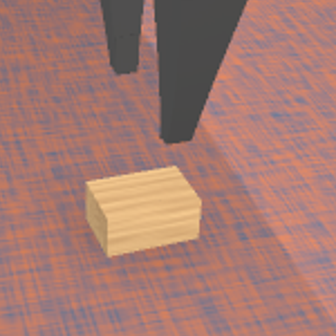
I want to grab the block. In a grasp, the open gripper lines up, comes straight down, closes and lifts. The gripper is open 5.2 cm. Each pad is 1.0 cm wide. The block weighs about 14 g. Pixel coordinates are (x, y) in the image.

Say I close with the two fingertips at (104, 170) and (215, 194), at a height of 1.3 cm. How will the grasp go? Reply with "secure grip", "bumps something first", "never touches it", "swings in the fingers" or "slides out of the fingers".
slides out of the fingers
